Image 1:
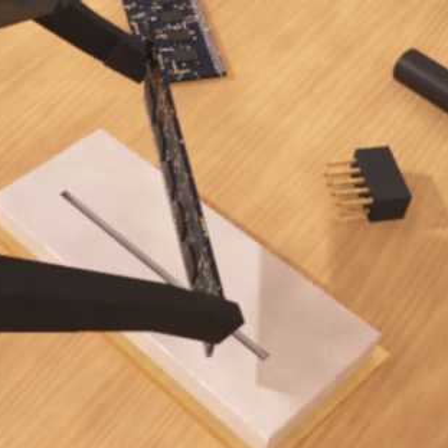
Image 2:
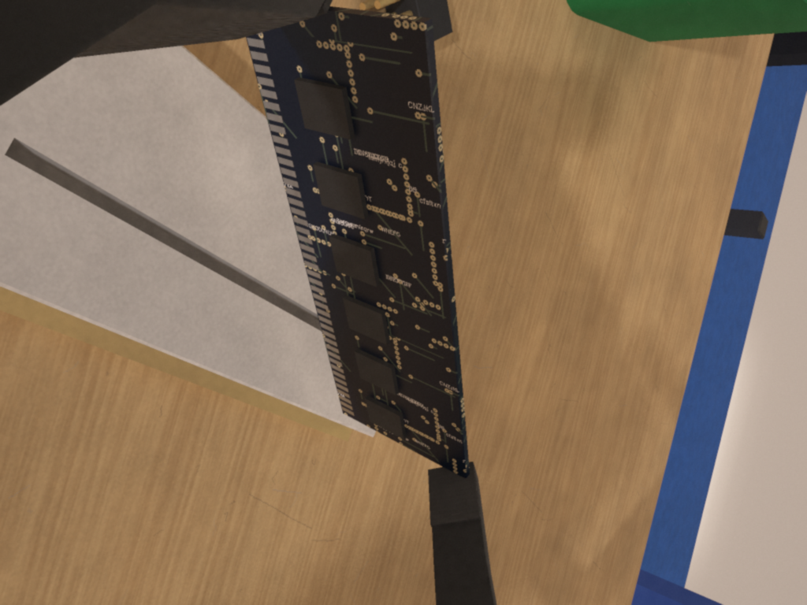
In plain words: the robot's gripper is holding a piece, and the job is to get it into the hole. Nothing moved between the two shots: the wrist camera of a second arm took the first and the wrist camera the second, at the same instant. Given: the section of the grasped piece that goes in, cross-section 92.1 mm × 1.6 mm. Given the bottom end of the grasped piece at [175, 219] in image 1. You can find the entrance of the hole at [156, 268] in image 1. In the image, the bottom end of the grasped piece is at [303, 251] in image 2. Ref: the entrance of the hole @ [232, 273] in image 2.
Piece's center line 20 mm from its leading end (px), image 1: [179, 180]
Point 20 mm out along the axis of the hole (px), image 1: [157, 226]
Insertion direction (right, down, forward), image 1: [0.00, 0.55, 0.84]
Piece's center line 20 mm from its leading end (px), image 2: [385, 282]
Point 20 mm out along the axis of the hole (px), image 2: [297, 288]
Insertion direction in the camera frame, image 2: [-0.76, -0.17, 0.63]
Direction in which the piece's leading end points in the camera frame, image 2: [-0.79, -0.32, 0.52]
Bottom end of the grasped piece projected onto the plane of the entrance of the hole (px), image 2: [247, 240]
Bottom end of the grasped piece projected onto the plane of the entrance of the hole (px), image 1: [173, 256]
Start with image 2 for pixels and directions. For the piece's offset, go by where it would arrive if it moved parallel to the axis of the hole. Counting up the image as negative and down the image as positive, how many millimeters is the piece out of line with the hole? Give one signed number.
-7.2 mm
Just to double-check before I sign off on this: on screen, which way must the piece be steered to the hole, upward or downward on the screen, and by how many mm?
Downward, 7.2 mm
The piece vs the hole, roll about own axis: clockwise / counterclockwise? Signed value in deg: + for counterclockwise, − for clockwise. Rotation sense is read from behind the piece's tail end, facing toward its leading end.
-32
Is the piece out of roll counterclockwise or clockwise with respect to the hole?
Clockwise
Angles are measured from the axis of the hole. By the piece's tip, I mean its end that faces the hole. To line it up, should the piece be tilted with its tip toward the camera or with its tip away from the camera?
Tilt it 7° with its tip away from the camera.
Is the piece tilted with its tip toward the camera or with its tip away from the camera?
It's tilted 7° with its tip toward the camera.
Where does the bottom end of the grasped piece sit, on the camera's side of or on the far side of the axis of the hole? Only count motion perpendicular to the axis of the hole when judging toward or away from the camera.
Far side
